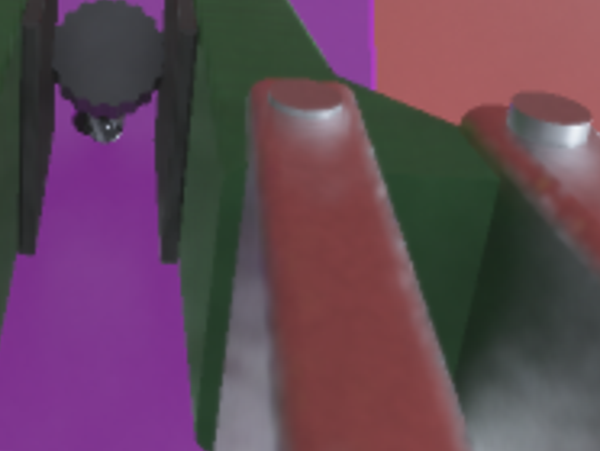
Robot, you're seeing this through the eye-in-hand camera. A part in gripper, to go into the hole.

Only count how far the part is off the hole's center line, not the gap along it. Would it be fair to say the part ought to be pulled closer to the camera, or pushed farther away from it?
pushed
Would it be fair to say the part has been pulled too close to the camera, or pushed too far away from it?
pulled
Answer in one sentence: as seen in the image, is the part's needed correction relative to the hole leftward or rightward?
Its needed correction is leftward.
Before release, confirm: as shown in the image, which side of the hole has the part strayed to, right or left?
Right
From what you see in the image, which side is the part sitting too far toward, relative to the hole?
The right
